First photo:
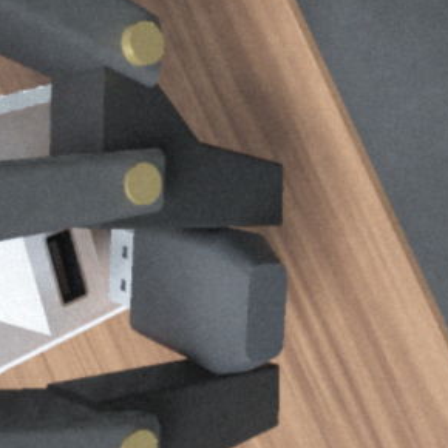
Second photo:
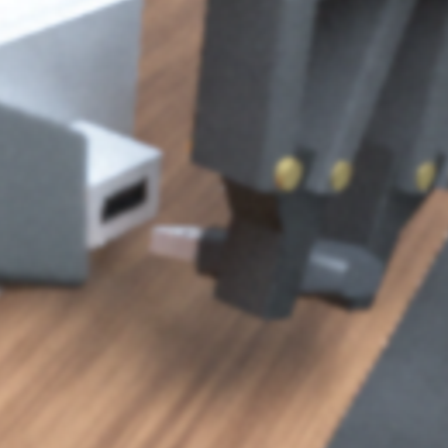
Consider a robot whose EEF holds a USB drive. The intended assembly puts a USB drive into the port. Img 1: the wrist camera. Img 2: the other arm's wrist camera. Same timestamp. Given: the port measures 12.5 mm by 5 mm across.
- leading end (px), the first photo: (121, 263)
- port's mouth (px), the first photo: (66, 266)
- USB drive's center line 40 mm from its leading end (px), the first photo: (264, 311)
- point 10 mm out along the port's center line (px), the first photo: (98, 271)
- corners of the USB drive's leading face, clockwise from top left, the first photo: (111, 227), (135, 227), (132, 298), (107, 299)
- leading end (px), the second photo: (171, 239)
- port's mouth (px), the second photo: (124, 200)
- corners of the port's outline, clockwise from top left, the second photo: (102, 198), (146, 178), (145, 202), (101, 223)
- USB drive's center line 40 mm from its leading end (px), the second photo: (360, 278)
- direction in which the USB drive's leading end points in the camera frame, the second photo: [-0.69, -0.21, 0.69]
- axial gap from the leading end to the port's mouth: 11.3 mm
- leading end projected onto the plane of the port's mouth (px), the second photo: (123, 219)
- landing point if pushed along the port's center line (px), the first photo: (84, 258)
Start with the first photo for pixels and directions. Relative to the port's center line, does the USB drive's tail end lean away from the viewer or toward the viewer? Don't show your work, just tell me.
toward
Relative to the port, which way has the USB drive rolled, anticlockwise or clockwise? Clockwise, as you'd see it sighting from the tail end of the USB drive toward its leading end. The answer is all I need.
clockwise
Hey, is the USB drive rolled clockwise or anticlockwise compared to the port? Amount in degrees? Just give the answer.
clockwise, 18 degrees
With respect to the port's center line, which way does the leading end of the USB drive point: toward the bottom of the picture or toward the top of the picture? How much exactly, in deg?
up, 5 degrees
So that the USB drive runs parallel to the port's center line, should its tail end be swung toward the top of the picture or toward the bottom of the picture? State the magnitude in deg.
up, 5 degrees
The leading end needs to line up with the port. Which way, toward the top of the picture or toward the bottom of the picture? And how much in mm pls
down, 1.8 mm
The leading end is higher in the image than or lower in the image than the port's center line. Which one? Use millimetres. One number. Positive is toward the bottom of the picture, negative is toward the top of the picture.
-1.8
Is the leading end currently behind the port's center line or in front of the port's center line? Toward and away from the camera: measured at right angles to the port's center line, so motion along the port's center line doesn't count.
behind
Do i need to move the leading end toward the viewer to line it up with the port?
yes
